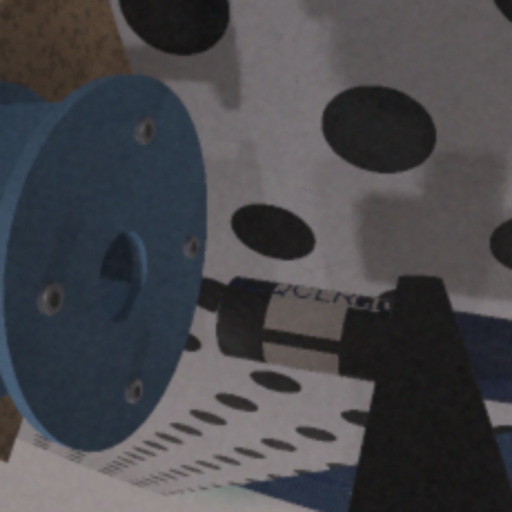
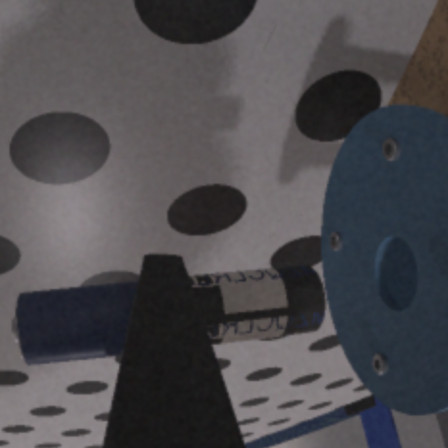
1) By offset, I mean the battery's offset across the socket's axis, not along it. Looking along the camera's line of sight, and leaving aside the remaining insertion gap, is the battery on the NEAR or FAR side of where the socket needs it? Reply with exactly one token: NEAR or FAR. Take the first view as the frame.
NEAR
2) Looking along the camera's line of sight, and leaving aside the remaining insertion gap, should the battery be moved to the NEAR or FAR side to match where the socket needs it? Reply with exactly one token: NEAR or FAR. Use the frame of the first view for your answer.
FAR
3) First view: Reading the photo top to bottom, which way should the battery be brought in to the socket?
Toward the top
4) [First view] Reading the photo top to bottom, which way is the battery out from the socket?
Toward the bottom
